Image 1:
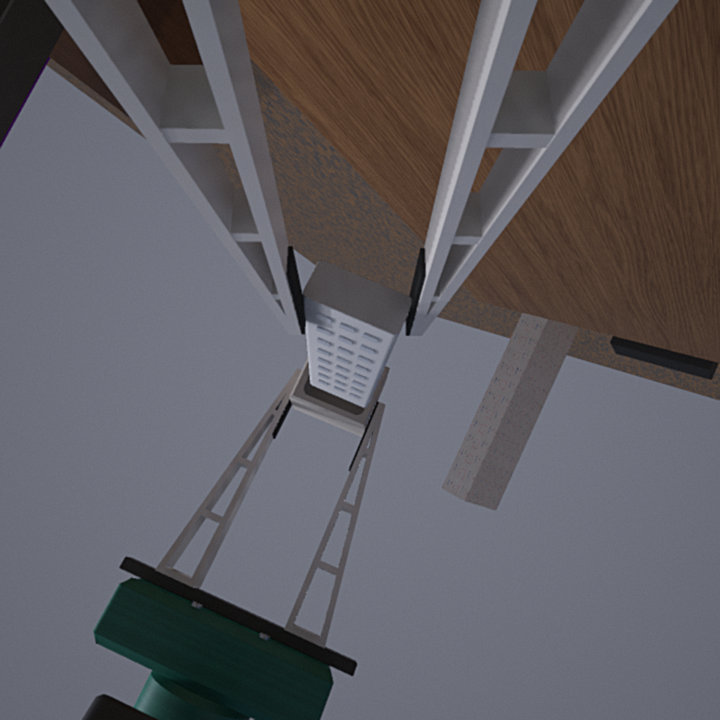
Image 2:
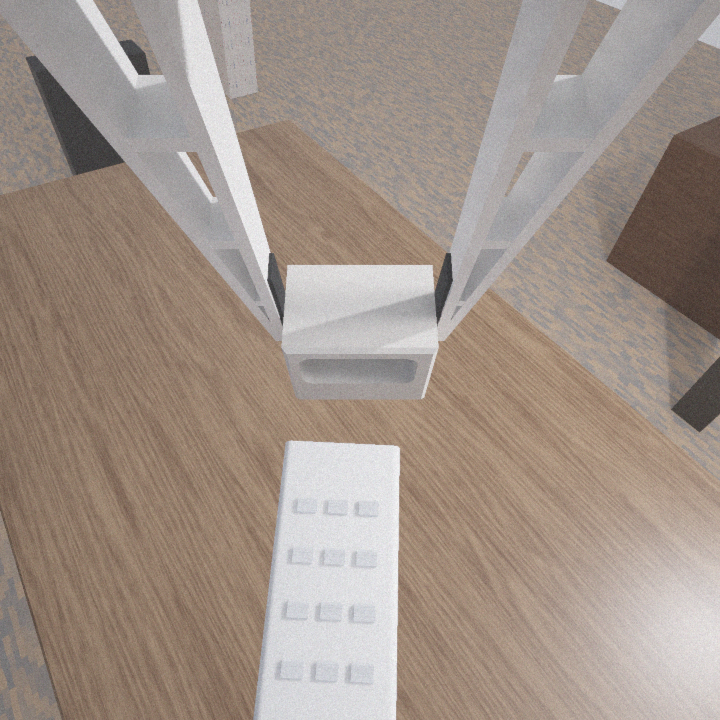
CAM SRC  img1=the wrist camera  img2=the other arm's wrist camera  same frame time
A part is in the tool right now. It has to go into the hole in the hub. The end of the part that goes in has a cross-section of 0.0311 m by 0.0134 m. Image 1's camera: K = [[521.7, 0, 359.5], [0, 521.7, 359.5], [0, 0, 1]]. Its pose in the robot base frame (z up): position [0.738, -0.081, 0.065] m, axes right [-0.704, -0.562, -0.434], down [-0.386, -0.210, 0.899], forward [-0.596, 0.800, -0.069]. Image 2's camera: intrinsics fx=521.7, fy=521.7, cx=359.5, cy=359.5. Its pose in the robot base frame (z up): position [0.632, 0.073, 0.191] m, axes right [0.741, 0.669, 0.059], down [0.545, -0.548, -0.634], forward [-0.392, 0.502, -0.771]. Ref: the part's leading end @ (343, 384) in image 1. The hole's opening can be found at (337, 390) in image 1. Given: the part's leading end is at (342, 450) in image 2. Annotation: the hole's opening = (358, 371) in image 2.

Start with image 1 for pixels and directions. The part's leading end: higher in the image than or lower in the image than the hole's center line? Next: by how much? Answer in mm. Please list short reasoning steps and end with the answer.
Leading end at (343, 384), hole at (337, 390)
Gap along the axis ≈ 25.3 mm
Pushed straight in, it lands at (343, 396)
Its miss has a component of 6.2 px down in the image
Scale that way ≈ 1.78 px/mm
Offset = 6.2 / 1.78 = 3.5 mm
=> 3.5 mm lower
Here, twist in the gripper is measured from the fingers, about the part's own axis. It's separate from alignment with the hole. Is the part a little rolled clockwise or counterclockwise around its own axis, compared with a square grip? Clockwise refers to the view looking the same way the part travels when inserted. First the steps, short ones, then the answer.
Across its leading end, its midline runs from (314, 371) to (371, 396)
Square in the fingers, that would run from (311, 383) to (374, 385)
So it's rolled about 23° clockwise
=> clockwise
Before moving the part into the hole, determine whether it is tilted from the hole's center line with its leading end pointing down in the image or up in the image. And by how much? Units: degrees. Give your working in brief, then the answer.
Leading end at (343, 384)
50 mm back along its center line: (348, 355)
If it were straight, that would be at (343, 351)
The difference has a component of 3.6 px down in the image
At about 2.33 px/mm, that's 3.6 / 2.33 = 1.5 mm
Its tail end leans asin(1.5 / 50) = 2° that way, so its leading end points up in the image
=> 2 degrees up
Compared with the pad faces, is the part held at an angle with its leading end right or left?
left
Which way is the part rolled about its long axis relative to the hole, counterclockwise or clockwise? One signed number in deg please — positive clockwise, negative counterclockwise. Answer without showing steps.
0
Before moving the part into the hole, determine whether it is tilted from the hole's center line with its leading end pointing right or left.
left
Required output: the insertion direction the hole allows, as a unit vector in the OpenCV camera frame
[-0.03, 0.31, 0.95]
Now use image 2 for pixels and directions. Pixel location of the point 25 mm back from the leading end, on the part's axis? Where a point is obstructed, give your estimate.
(336, 543)
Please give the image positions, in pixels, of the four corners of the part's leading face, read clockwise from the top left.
(284, 440), (400, 445), (396, 459), (290, 454)
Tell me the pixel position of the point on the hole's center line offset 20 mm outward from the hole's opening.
(358, 434)
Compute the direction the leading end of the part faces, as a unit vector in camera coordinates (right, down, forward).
[0.05, -0.89, 0.46]
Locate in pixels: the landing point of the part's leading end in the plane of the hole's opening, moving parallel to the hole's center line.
(344, 369)
